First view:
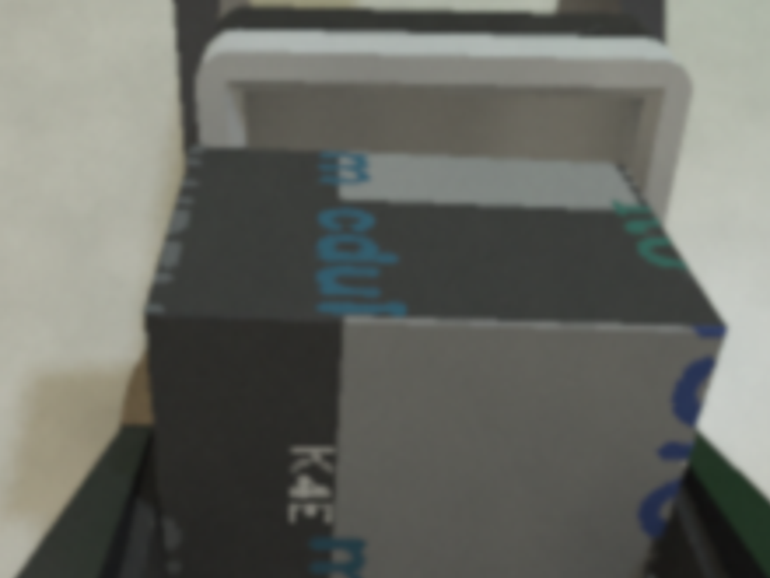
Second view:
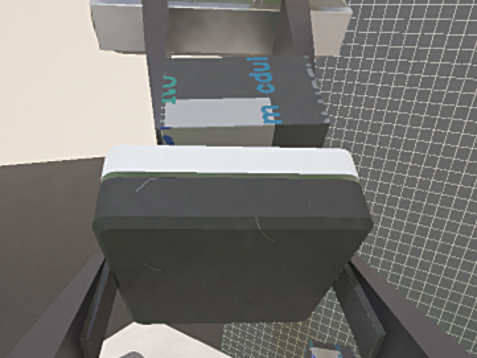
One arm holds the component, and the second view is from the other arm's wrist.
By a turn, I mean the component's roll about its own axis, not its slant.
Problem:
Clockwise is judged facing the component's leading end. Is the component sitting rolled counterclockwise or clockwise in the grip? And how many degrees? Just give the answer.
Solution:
Counterclockwise, 2°
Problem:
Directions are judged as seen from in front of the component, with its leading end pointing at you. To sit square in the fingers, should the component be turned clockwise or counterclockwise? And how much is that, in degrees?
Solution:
Clockwise, 2°
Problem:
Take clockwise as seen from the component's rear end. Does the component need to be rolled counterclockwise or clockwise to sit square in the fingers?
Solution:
Counterclockwise
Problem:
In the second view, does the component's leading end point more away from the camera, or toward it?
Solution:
Toward
